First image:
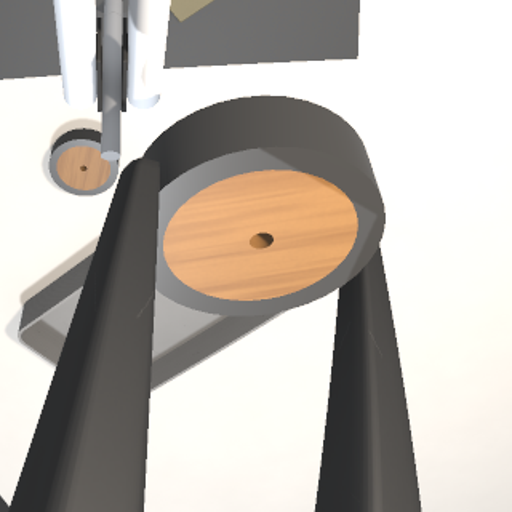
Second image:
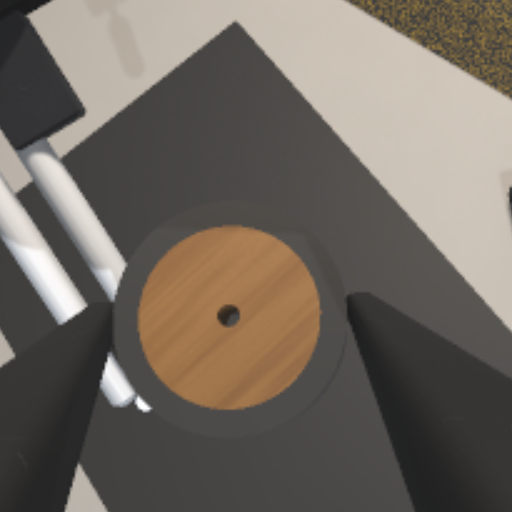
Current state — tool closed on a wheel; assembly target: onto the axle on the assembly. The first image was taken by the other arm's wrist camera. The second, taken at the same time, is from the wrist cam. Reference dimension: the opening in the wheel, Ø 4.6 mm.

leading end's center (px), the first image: (251, 186)
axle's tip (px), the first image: (110, 156)
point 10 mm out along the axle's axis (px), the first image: (109, 199)
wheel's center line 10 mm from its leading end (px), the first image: (258, 223)
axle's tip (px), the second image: (145, 401)
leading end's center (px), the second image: (237, 323)
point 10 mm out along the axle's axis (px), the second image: (140, 414)
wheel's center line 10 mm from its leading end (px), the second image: (231, 318)
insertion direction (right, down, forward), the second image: [-0.06, -0.06, 1.00]
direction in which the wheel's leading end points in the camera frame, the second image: [0.08, 0.23, 0.97]
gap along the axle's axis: 9 mm
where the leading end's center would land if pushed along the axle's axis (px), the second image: (237, 316)
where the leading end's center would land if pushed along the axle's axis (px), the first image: (248, 144)
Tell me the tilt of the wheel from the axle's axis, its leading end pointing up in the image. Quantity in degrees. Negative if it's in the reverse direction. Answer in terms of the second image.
-17
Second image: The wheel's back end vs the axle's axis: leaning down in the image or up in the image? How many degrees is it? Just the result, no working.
up, 17°
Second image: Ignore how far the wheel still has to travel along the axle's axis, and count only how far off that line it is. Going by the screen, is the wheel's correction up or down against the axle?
The correction is down on the screen.
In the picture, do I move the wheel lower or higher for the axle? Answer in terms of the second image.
Move it lower in the picture.
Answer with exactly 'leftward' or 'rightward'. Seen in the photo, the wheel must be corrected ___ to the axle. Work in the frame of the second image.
leftward
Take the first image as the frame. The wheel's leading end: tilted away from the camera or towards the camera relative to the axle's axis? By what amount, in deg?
away, 18°
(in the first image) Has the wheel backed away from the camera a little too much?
No
